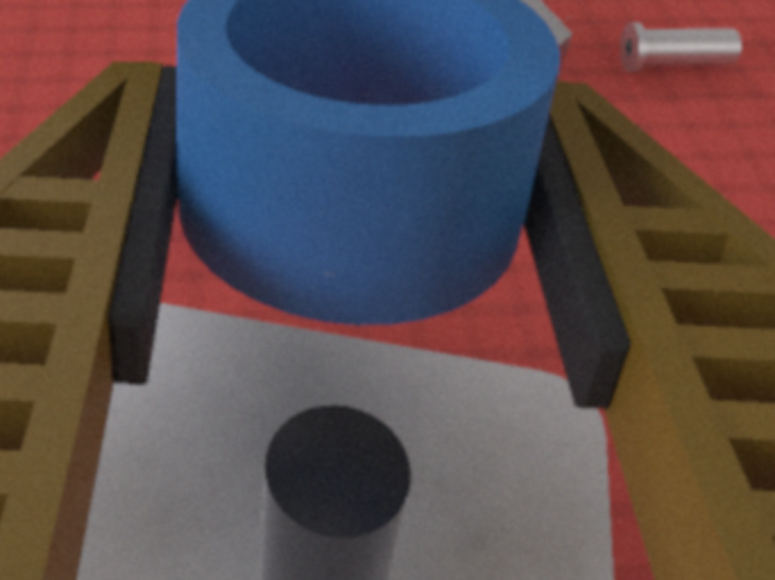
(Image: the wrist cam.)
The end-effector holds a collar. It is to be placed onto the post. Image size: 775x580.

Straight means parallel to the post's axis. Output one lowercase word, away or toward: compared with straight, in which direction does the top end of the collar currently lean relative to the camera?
away

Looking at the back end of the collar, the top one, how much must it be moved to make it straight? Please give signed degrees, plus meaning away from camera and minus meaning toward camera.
-8°

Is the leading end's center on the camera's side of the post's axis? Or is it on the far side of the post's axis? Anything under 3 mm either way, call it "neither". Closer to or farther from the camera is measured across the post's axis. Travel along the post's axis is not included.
Far side

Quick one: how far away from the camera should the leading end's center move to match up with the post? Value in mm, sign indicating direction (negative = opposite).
-5.8

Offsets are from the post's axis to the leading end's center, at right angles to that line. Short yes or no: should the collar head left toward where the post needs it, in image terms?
No

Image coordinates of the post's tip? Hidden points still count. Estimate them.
(337, 467)

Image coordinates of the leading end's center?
(346, 207)

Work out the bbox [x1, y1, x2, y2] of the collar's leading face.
[179, 116, 517, 327]

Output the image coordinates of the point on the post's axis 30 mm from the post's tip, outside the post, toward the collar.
(365, 266)

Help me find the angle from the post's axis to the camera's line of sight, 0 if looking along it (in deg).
31

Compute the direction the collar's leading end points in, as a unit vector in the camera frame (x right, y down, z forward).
[-0.03, 0.83, 0.56]

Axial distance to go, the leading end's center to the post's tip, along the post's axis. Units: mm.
30.3 mm

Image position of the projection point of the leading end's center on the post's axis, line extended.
(365, 263)

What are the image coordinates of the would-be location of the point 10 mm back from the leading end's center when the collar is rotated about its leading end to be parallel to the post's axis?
(357, 116)

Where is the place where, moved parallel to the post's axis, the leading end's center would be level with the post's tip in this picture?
(323, 413)
